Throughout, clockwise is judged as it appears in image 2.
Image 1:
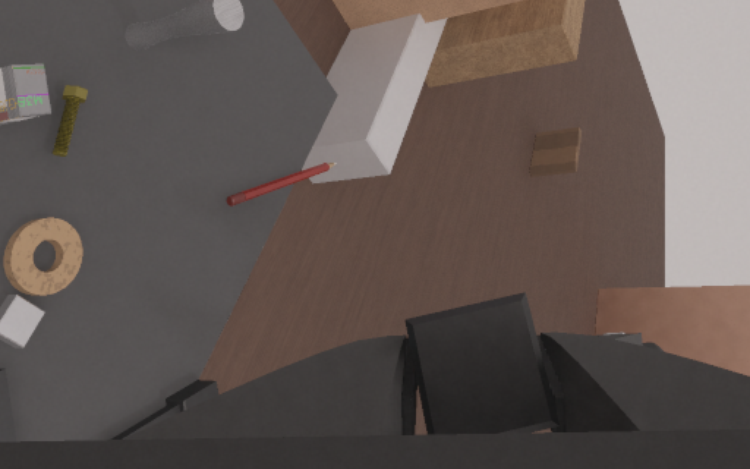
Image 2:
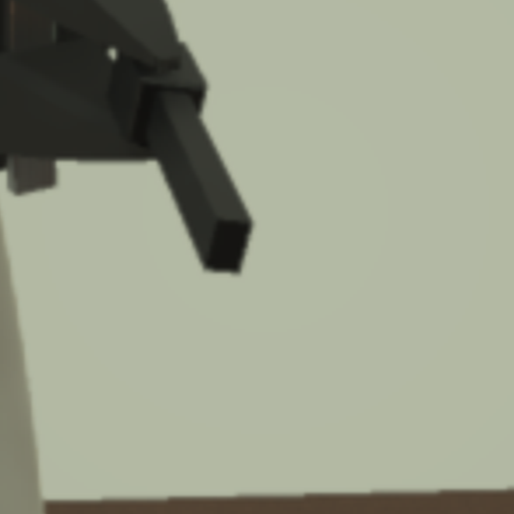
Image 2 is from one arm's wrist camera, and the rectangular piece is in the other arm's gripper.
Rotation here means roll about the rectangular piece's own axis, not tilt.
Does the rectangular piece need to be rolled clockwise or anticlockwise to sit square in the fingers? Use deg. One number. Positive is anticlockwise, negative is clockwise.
11
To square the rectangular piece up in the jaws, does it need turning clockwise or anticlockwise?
anticlockwise
